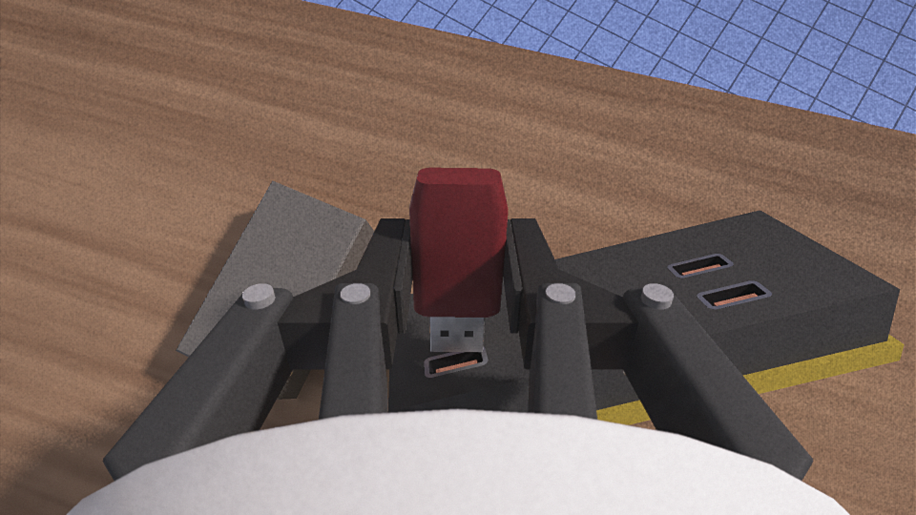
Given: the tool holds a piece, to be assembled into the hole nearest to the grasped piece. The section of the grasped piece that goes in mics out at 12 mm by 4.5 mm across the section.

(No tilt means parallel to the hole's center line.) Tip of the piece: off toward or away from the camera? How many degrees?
Away, 7°
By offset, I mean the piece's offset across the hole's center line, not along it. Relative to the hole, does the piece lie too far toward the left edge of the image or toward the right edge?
It lies too far toward the right edge.
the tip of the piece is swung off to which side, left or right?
left
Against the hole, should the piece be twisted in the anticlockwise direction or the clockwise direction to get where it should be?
anticlockwise
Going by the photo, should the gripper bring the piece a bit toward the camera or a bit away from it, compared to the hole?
A bit toward the camera, 1.8 mm.
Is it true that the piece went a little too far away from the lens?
Yes
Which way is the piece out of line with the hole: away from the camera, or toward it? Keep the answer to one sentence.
It is out of line away from the camera.
